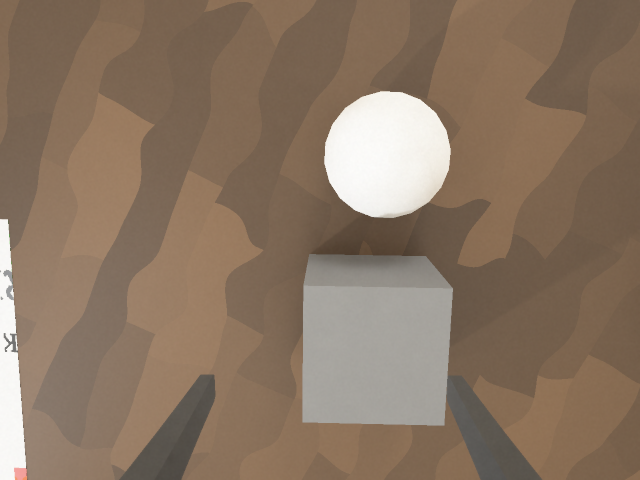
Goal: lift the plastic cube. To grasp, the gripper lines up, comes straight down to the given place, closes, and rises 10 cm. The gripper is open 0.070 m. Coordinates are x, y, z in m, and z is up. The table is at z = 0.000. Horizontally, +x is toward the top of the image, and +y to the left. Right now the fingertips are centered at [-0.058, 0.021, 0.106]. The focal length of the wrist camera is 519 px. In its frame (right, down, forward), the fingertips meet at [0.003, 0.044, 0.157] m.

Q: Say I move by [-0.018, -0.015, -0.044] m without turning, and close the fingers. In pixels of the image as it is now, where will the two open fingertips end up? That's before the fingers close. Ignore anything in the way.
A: [278, 375] and [458, 376]

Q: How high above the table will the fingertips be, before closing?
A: 0.062 m

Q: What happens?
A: The fingers miss it, and close on air.

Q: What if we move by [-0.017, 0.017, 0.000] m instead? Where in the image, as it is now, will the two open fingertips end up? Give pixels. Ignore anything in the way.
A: [164, 437] and [390, 438]

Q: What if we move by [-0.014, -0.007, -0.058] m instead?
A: [262, 353] and [430, 354]

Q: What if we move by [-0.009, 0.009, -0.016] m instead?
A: [198, 389] and [407, 390]
